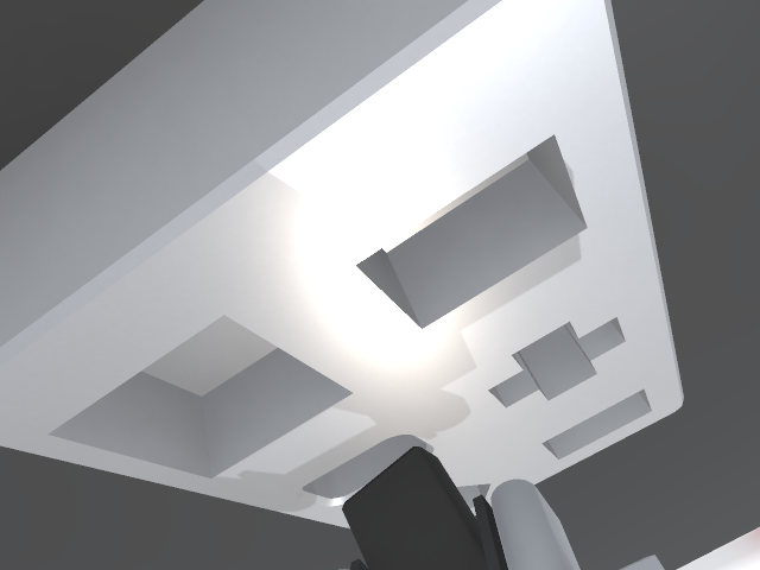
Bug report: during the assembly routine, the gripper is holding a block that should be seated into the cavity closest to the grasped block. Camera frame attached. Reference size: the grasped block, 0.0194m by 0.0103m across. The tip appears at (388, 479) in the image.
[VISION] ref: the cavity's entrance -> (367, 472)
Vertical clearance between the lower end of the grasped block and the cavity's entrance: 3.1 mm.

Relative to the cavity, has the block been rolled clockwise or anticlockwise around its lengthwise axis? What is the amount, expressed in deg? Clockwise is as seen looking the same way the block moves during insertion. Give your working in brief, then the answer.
Across its tip, its midline runs from (354, 506) to (423, 451)
Matched to the cavity, that would run from (355, 507) to (423, 451)
So it's rolled about 1° clockwise
Answer: 1° clockwise

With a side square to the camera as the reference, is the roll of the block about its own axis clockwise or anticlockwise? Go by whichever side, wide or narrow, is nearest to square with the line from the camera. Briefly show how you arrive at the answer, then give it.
Across its tip, its midline runs from (354, 506) to (423, 451)
Square to the camera, that would run from (349, 503) to (427, 456)
So it's rolled about 18° anticlockwise
Answer: Anticlockwise

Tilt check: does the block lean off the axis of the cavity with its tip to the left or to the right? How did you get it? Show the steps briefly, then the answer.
Tip at (388, 479)
10 mm back along its center line: (413, 525)
If it were straight, that would be at (406, 530)
The difference has a component of 8.7 px to the right
At about 5.49 px/mm, that's 8.7 / 5.49 = 1.6 mm
Its tail end leans asin(1.6 / 10) = 9° that way, so its tip points to the left
Answer: Left

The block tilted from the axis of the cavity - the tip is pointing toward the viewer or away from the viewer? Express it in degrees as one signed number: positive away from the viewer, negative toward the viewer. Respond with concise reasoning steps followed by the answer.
Tip at (388, 479)
10 mm back along its center line: (413, 525)
If it were straight, that would be at (406, 530)
The difference has a component of 1.4 px toward the viewer
At about 1.62 px/mm, that's 1.4 / 1.62 = 0.9 mm
Its tail end leans asin(0.9 / 10) = 5° that way, so its tip points away from the viewer
Answer: +5

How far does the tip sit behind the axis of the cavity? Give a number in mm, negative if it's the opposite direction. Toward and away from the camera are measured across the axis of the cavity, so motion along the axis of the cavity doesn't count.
-0.8

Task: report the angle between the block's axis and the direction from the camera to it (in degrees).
65

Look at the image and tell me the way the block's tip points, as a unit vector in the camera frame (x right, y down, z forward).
[-0.44, -0.60, 0.67]

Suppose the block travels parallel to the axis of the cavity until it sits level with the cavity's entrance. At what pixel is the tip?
(384, 464)

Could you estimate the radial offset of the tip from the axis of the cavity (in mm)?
3.7
